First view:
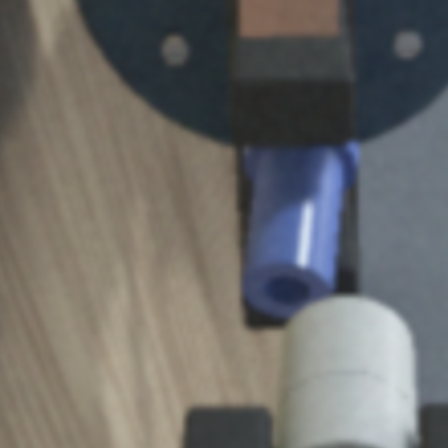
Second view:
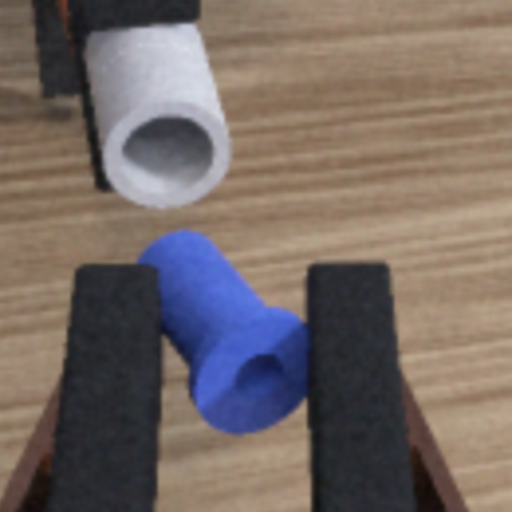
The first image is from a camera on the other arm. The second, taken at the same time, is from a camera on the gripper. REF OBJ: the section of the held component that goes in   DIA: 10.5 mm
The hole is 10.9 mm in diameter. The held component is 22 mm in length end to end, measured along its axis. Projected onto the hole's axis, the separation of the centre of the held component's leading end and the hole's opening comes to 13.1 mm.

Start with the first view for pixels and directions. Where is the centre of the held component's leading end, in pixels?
(286, 290)
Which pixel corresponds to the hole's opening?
(345, 350)
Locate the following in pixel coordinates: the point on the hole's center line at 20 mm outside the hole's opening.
(346, 248)
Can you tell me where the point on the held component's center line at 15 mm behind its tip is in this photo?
(297, 194)
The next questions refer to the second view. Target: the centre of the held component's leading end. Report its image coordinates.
(175, 272)
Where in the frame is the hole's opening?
(167, 155)
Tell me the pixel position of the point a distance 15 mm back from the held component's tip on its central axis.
(231, 341)
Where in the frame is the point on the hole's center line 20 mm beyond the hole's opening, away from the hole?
(191, 258)
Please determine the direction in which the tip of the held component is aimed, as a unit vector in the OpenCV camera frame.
[-0.46, -0.48, 0.75]
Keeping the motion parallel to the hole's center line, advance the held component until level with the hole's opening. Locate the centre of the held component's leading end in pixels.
(161, 205)
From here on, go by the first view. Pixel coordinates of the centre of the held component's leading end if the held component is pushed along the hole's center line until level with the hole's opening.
(283, 359)
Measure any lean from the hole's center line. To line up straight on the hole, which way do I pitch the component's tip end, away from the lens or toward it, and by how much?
Toward the lens, 15.9°
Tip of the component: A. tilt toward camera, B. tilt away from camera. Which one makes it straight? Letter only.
A
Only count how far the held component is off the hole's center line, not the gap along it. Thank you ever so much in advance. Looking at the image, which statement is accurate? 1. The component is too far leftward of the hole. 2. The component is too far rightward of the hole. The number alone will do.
1
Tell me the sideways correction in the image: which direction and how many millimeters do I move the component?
Right, 7.0 mm
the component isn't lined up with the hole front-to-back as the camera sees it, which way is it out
back, away from the camera
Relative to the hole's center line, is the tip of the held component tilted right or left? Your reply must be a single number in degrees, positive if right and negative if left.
-3.3
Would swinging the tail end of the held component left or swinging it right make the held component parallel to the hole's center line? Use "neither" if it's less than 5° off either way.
neither
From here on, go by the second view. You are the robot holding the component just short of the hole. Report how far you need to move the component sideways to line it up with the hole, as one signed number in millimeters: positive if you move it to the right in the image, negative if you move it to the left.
+2.0 mm
